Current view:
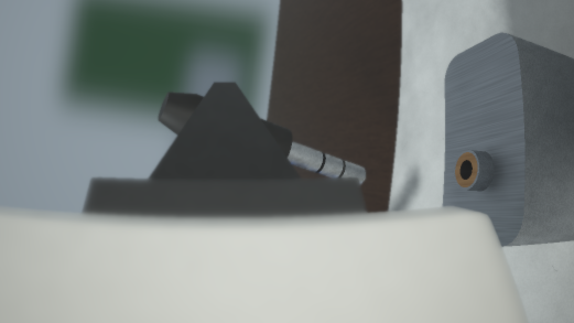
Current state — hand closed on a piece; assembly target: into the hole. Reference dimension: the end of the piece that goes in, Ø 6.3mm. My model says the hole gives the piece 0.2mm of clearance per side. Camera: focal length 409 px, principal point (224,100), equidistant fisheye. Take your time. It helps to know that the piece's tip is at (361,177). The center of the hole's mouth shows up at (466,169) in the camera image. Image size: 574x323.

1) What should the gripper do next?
Swing the piece's rear end 11° toward the bottom of the picture and 10° away from the viewer, pivoting on its tip. Shift the piece 5.6 mm toward the top of the picture and 6.6 mm toward the viewer. Then push it straight in.
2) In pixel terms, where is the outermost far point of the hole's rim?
(460,169)
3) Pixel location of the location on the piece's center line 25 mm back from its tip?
(295,154)
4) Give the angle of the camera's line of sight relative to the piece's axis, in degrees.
53
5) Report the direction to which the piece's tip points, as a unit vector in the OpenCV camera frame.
[0.90, 0.35, 0.26]
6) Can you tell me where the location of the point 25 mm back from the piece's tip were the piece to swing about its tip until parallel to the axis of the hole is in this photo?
(286,169)
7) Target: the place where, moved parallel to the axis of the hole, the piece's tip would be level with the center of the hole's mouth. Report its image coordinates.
(452,185)
